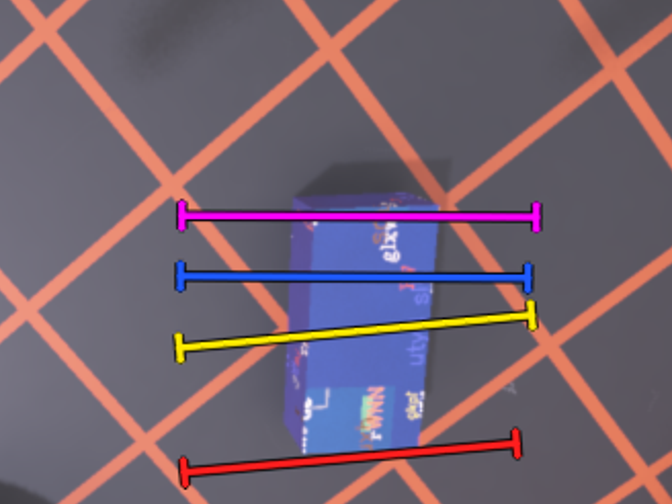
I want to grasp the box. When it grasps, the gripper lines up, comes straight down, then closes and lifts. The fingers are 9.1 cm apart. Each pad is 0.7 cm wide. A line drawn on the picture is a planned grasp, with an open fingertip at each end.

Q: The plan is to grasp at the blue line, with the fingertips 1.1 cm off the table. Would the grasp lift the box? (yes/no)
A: yes
